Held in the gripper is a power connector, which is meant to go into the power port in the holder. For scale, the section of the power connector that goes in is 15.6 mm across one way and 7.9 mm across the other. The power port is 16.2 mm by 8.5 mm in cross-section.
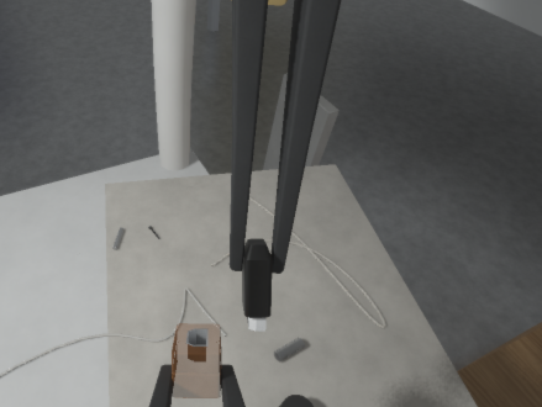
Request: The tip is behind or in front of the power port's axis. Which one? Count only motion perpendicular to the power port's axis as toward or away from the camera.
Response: behind
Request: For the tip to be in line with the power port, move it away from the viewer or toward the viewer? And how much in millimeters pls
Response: toward, 14.7 mm
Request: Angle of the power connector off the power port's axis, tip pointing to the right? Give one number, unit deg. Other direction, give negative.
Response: 2.5
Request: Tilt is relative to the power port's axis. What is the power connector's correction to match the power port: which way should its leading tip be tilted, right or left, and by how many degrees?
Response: Left, 2.5 degrees
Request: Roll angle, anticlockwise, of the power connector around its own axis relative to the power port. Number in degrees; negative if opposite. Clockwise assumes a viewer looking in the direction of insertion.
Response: -1.5
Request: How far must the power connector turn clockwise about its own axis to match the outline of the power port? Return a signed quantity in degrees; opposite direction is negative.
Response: -1.5
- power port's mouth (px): (197, 337)
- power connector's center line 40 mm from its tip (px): (256, 247)
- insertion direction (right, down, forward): [-0.01, 0.95, 0.30]
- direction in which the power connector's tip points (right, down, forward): [0.04, 0.95, 0.30]
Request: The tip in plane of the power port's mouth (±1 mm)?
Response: yes
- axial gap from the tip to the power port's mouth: 0.7 mm
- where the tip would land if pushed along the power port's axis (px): (255, 325)
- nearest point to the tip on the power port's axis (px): (197, 335)
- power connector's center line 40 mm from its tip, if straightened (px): (260, 247)
